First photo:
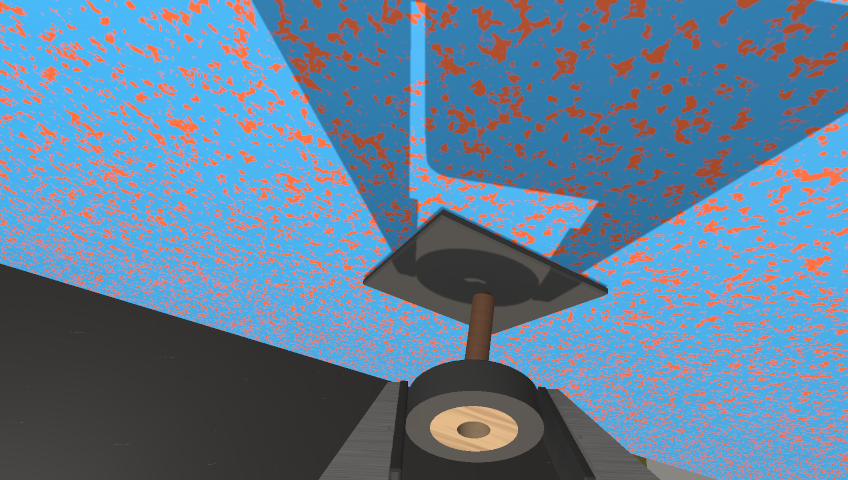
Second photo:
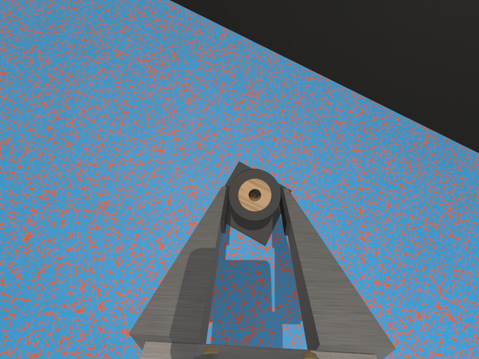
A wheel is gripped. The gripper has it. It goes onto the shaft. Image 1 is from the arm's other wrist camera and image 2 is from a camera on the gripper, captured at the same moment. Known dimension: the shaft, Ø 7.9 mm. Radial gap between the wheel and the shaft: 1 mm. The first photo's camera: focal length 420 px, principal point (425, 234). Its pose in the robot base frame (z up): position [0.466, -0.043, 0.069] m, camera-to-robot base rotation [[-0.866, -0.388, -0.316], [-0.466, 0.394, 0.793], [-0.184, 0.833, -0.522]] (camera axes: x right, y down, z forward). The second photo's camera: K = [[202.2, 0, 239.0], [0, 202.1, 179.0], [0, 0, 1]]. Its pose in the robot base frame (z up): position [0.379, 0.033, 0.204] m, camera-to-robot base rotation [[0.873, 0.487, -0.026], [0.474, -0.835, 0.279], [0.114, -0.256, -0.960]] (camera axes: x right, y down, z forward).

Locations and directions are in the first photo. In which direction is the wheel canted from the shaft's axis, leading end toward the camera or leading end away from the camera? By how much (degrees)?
20° away
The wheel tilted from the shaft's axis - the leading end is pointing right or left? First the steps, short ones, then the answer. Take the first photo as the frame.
Leading end at (472, 397)
10 mm back along its center line: (473, 428)
If it were straight, that would be at (468, 431)
The difference has a component of 4.6 px right
At about 3.36 px/mm, that's 4.6 / 3.36 = 1.4 mm
Its back end leans asin(1.4 / 10) = 8° that way, so its leading end points left
Final answer: Left
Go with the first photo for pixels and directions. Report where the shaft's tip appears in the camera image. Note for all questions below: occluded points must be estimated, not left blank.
(474, 374)
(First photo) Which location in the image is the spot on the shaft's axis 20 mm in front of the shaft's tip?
(466, 440)
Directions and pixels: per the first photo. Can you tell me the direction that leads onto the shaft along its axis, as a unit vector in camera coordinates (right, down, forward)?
[0.18, -0.83, 0.52]
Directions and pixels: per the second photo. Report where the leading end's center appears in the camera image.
(253, 192)
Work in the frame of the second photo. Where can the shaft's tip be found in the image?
(252, 194)
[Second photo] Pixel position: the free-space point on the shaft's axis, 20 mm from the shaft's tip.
(257, 189)
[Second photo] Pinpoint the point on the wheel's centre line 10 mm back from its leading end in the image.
(254, 195)
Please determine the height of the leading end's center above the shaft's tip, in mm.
7.4
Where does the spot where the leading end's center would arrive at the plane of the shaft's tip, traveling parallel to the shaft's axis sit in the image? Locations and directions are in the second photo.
(252, 194)
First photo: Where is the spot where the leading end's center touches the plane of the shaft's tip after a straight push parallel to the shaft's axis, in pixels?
(475, 374)
